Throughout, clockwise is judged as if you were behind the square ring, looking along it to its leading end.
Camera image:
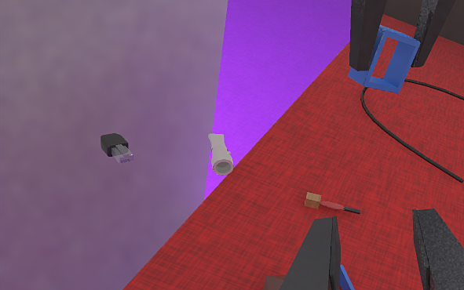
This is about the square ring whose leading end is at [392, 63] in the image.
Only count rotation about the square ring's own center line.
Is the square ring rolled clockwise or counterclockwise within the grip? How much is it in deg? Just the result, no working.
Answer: 13° counterclockwise
